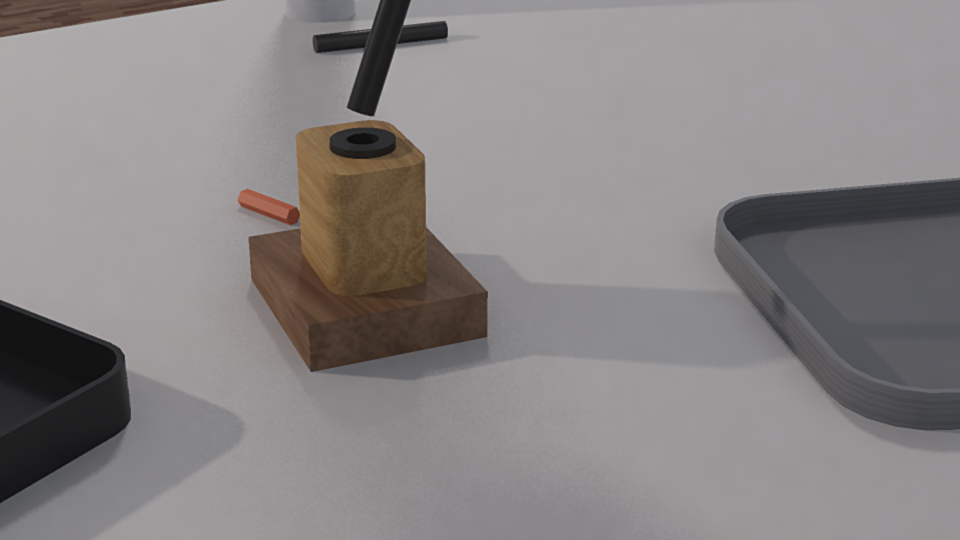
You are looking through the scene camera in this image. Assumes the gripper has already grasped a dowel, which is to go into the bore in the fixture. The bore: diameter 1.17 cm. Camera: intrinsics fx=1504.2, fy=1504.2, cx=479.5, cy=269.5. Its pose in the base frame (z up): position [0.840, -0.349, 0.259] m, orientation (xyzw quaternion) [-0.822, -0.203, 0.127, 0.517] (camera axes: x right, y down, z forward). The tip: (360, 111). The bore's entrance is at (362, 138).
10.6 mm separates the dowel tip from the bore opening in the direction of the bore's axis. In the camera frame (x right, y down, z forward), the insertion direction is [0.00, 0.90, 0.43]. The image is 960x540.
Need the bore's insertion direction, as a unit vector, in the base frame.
[0.00, 0.00, -1.00]
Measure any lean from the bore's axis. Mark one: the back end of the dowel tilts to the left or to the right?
right
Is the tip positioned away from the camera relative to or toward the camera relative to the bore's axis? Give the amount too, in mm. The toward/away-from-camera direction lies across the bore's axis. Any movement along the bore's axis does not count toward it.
Toward, 0.9 mm
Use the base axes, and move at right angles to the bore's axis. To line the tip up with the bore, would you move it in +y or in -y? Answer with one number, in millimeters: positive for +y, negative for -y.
1.0
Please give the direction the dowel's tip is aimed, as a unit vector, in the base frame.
[-0.18, -0.33, -0.93]
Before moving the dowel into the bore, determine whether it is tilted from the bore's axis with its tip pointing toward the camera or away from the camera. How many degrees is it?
Toward, 11°
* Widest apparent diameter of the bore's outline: 33 px
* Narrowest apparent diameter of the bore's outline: 11 px
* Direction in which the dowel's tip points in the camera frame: [-0.32, 0.92, 0.21]
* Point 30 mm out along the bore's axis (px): (359, 58)
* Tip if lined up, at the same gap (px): (361, 110)
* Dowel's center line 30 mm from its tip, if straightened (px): (357, 29)
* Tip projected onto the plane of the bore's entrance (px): (361, 139)
